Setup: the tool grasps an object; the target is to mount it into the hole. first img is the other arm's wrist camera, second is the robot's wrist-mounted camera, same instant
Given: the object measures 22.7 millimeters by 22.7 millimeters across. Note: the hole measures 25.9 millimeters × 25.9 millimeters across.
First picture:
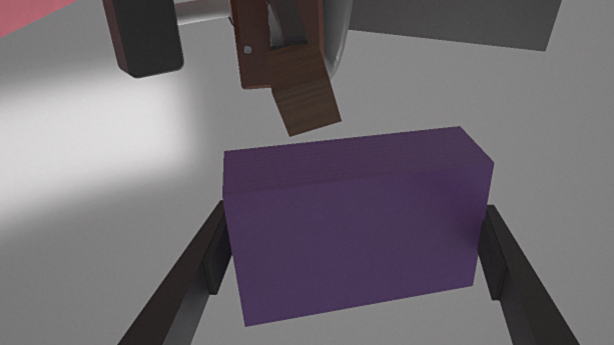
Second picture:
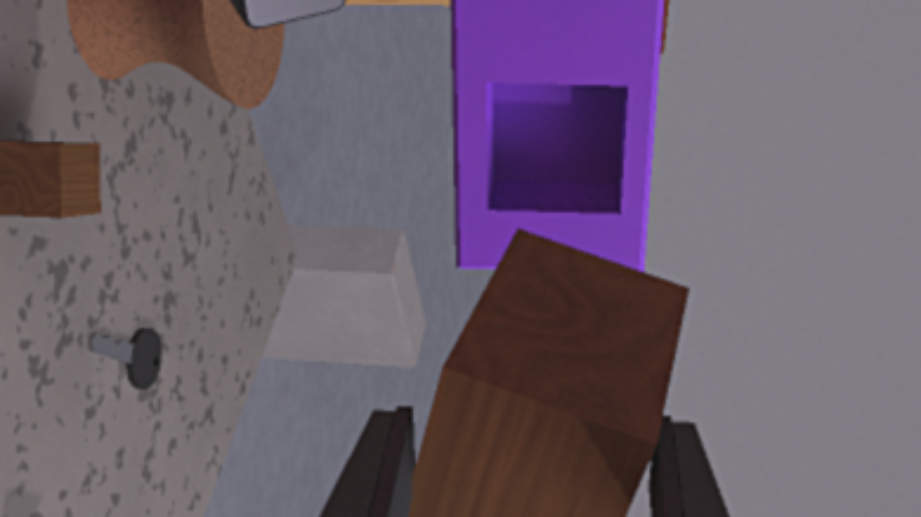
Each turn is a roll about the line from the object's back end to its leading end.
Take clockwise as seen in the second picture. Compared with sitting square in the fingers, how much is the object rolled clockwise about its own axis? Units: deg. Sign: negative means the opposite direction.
14.2

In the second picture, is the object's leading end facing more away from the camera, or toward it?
away
